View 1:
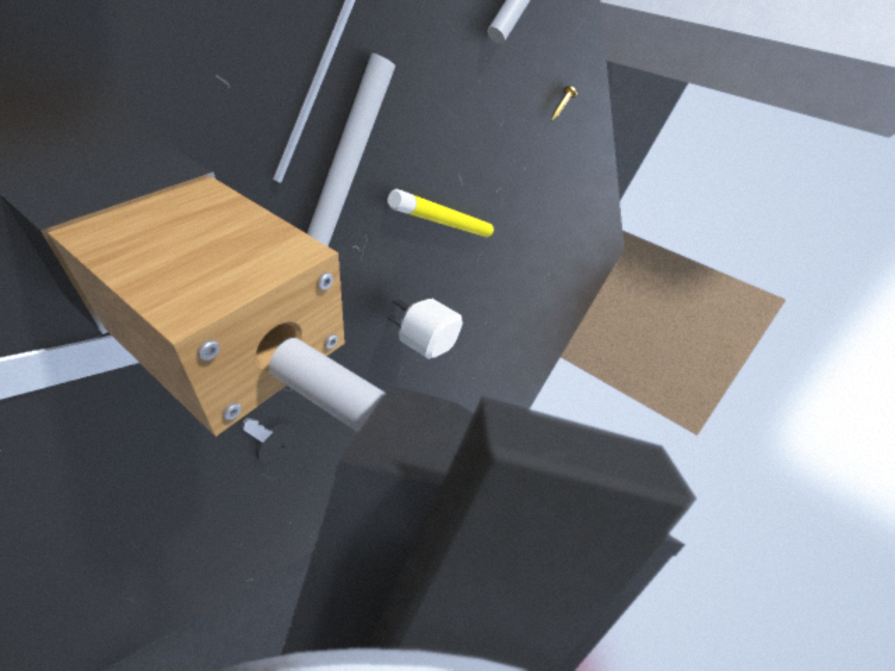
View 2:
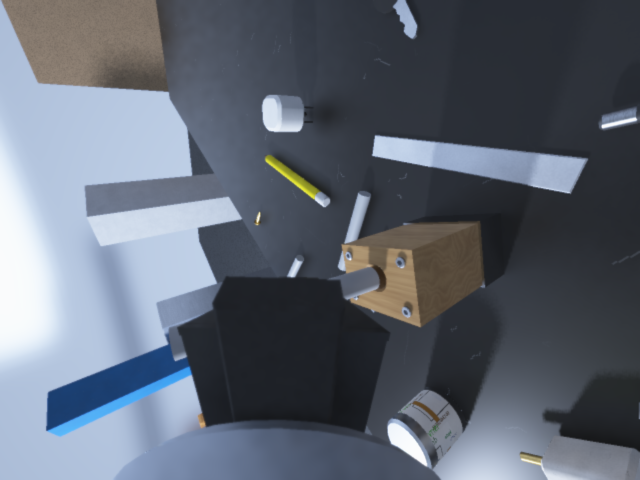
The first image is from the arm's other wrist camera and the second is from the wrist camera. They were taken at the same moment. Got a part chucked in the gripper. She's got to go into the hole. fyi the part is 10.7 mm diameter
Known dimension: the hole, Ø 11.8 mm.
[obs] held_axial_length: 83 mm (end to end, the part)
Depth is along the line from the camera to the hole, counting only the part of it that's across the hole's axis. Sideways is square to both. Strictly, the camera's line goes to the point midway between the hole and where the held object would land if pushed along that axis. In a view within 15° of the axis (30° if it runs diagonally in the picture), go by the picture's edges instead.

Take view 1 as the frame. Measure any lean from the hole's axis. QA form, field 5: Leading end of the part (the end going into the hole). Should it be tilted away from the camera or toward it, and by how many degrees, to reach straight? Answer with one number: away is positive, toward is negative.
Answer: 4°

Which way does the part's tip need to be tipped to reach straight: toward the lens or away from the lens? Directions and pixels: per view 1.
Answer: Away from the lens, by 4°.

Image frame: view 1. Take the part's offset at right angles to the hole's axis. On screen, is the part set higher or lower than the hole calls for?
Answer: lower

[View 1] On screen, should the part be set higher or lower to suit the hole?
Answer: higher

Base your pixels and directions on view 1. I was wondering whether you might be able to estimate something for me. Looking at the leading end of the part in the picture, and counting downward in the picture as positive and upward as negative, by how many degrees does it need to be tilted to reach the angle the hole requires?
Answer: -4°

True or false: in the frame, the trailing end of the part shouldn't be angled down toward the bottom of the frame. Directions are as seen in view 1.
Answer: False

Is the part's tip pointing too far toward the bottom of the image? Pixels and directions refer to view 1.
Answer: Yes
